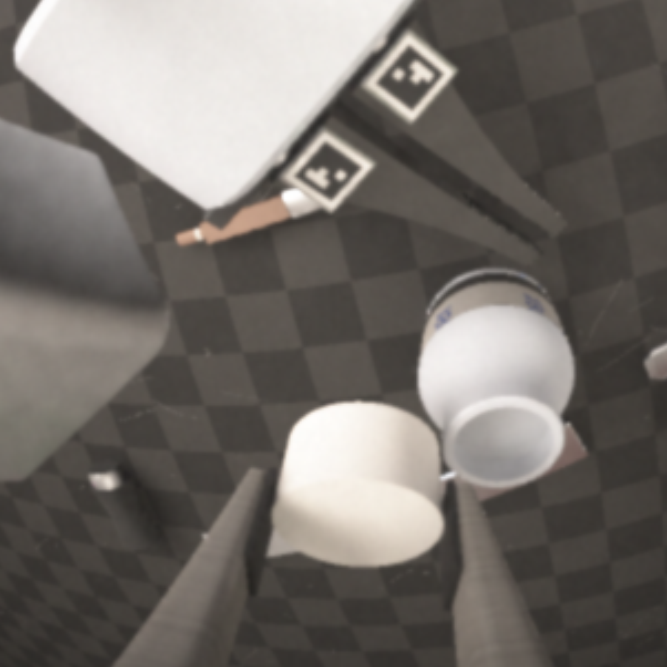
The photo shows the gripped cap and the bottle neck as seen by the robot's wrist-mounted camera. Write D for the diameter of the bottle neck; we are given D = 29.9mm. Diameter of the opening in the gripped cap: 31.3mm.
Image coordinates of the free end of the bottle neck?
(503,445)

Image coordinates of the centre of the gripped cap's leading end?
(363,451)

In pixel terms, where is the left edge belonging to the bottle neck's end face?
(444,444)

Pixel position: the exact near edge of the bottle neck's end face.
(509,399)

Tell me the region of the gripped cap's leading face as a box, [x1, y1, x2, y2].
[290, 401, 438, 493]

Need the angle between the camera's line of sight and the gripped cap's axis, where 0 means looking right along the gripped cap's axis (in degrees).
47°

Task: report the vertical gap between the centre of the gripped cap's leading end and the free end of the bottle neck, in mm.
4.0 mm

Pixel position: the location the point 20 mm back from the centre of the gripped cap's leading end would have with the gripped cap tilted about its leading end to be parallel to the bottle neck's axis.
(349,500)

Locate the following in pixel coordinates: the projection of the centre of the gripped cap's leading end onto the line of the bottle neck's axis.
(504,454)

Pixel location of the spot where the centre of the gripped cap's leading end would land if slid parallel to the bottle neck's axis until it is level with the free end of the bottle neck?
(366,442)

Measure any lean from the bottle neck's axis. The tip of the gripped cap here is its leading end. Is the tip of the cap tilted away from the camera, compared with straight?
No

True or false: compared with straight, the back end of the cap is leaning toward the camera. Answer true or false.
false

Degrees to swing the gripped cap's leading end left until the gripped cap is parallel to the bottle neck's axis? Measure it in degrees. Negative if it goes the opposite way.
-5

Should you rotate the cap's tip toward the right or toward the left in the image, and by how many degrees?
Toward the right, 5°
